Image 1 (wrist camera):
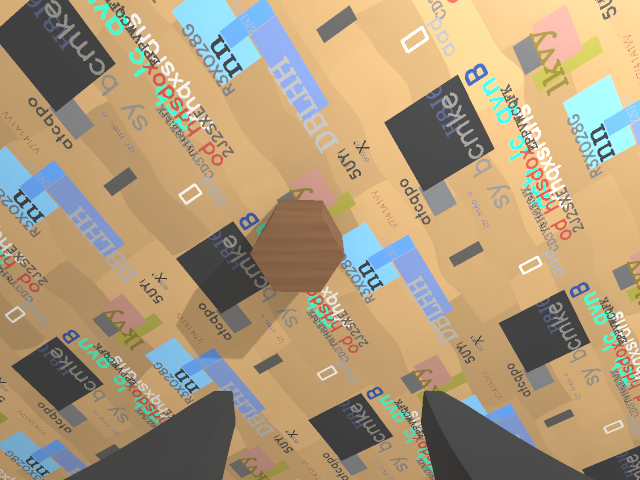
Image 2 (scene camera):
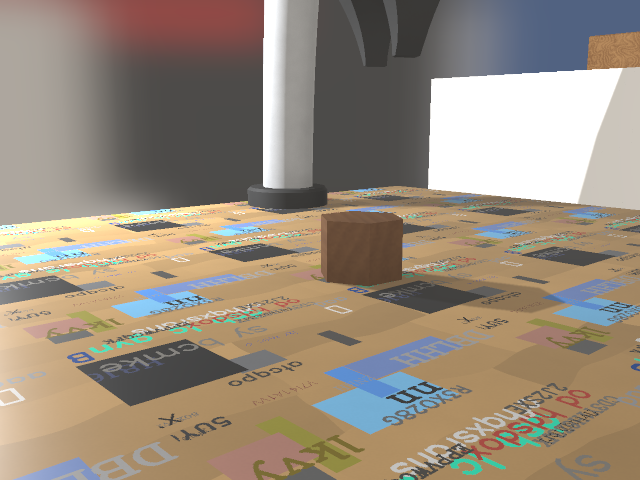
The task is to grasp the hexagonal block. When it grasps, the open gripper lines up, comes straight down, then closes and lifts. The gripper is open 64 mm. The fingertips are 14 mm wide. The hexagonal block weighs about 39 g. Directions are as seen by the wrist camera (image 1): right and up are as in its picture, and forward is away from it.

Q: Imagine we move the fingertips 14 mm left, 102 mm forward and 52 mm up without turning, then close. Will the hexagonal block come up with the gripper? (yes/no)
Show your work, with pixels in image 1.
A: Open fingertips: (248, 248) and (354, 247)
Their height above the table: 15 mm
Way in: clear.
The fingers overlap it by 21 mm from their tips.
Width at the pads: 51 mm
Once gripped, the pads press on it head-on.
Weight: about 39 g
Center of mass: (299, 244), 4 mm horizontally from the middle of where it's gripped
The pads can hold that.
Answer: yes

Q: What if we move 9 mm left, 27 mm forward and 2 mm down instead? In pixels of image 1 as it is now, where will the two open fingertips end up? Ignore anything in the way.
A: (227, 382) and (383, 382)

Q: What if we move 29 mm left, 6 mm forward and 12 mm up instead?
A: (156, 366) and (335, 366)

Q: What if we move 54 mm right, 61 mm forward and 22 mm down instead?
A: (370, 397) and (499, 397)
